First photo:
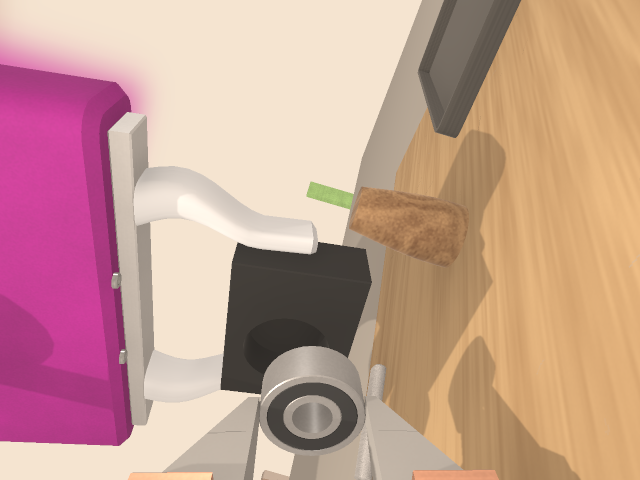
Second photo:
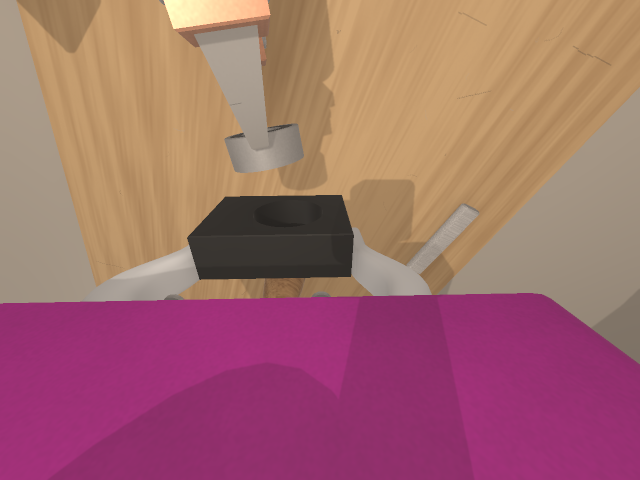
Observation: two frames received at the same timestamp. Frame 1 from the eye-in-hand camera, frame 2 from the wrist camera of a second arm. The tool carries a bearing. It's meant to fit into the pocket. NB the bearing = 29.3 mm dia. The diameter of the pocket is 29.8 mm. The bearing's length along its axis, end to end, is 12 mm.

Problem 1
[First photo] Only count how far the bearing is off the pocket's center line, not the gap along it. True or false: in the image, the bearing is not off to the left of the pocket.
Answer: True
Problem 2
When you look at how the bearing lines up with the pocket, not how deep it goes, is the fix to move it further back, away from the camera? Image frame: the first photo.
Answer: Yes
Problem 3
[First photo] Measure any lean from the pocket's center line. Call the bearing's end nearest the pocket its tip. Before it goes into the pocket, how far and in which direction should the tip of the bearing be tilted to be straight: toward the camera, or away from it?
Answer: 9.1° toward the camera
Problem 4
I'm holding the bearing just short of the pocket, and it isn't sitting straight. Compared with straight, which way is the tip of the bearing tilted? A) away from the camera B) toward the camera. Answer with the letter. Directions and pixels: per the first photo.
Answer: A
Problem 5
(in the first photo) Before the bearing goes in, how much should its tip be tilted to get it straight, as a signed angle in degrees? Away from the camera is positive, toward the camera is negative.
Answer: -9.1°
